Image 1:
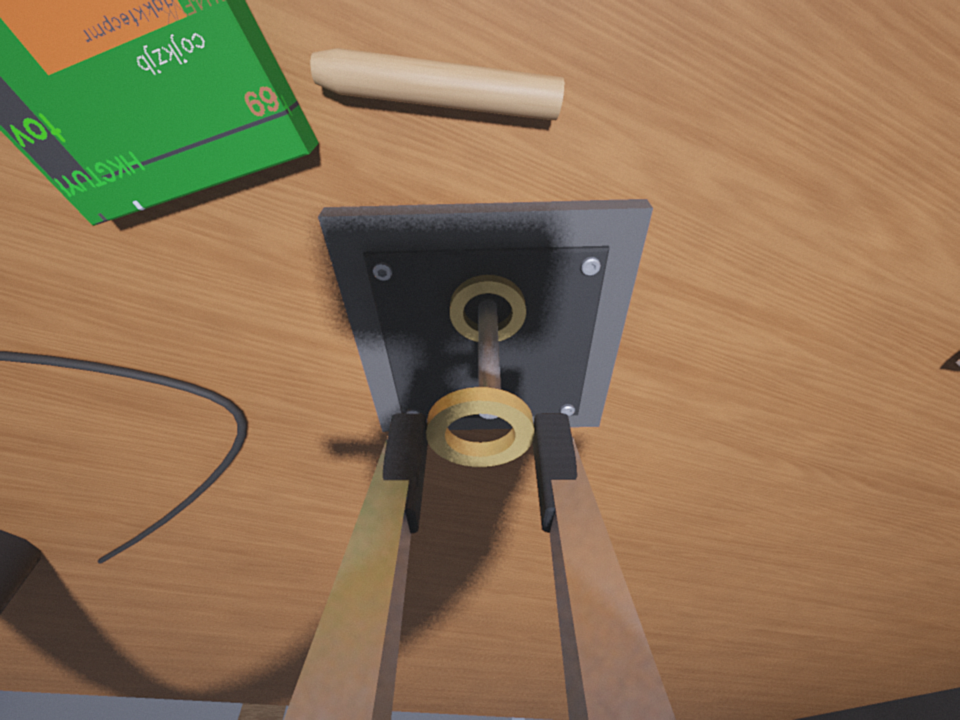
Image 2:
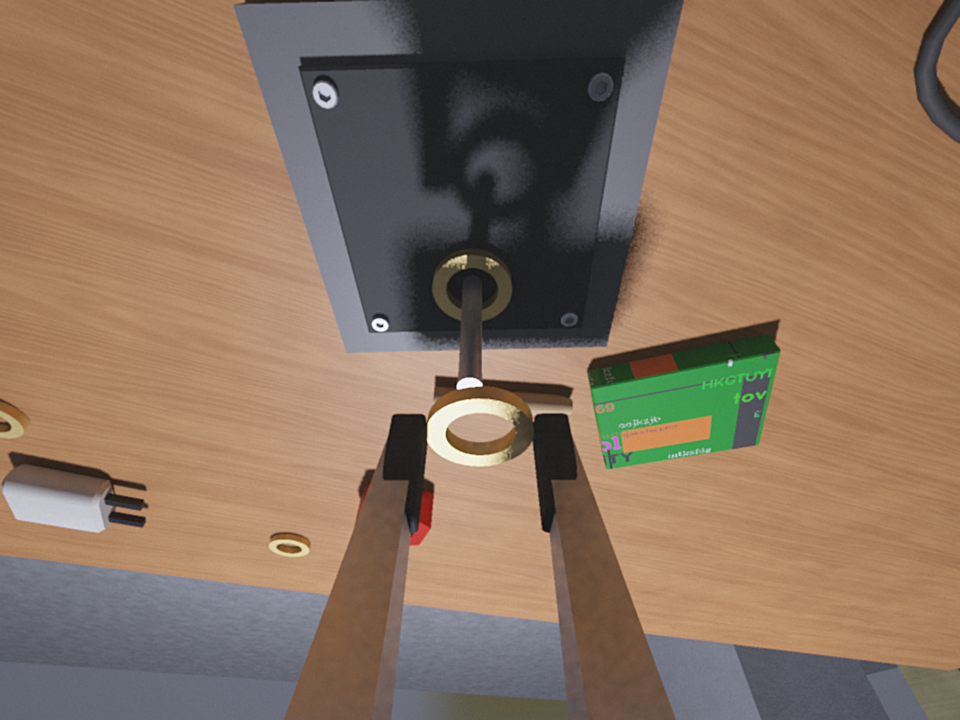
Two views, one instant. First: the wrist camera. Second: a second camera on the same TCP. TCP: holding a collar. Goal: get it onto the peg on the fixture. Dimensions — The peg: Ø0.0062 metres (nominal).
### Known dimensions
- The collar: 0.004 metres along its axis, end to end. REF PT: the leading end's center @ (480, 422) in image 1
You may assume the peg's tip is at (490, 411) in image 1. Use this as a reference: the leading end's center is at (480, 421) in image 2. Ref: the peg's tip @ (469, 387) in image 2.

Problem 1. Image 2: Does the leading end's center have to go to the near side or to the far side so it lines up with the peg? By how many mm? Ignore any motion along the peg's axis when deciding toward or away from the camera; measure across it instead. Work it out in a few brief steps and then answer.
Image 2: leading end at (480, 421), peg at (469, 387)
Image 1: leading end at (480, 422), peg at (490, 411)
Let g be the gap along the axis, d the offset away from image 2's camera, and s the offset to the right in image 2
s ≈ 2.7 mm
In image 2 it looks 8.3 mm out along the axis: 0.73 g + 0.69 d - 0.01 s = 8.3
In image 1 it looks 2.6 mm out along the axis: 0.77 g - 0.64 d - 0.03 s = 2.6
Solving: g = 7.2 mm, d = 4.5 mm
=> Near side, 4.5 mm
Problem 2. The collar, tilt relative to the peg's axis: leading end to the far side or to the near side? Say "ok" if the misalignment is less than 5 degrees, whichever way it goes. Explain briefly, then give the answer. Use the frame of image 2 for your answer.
If it were straight, the collar would be seen about 51° from end-on
It's seen about 51° from end-on
Its back end leans 51 - 51 = 0°
=> ok
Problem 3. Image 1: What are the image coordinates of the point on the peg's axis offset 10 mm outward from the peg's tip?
(490, 442)
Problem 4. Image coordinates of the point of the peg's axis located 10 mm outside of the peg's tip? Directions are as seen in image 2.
(469, 418)
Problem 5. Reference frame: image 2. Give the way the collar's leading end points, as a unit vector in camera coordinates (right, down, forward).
[-0.01, -0.68, 0.74]
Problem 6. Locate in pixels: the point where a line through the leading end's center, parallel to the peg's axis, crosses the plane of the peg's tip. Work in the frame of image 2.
(480, 398)
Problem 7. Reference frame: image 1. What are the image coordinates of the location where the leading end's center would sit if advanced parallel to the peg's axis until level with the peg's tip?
(480, 400)
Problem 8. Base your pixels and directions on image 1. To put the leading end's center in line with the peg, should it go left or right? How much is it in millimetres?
Right, 2.5 mm
